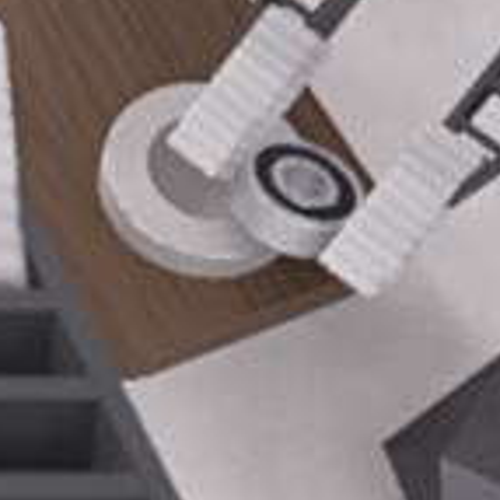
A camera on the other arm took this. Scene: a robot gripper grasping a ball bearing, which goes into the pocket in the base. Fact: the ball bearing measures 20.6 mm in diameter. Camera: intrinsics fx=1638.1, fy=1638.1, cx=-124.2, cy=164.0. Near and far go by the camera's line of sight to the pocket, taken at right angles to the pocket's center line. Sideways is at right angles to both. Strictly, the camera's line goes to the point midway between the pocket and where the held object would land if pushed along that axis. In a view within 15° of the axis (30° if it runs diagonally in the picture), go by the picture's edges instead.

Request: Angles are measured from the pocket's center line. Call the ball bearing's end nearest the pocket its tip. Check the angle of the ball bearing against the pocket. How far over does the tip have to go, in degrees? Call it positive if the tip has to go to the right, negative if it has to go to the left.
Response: +5°
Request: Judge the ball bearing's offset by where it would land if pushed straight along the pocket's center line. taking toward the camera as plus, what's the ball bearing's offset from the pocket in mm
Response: +5 mm
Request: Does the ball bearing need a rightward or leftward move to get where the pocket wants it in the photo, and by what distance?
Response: Leftward, 15 mm
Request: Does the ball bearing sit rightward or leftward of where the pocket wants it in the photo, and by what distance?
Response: Rightward, 15 mm
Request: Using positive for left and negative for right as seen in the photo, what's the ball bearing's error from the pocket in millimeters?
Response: -15 mm
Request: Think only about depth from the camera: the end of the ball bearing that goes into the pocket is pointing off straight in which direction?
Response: Toward the camera
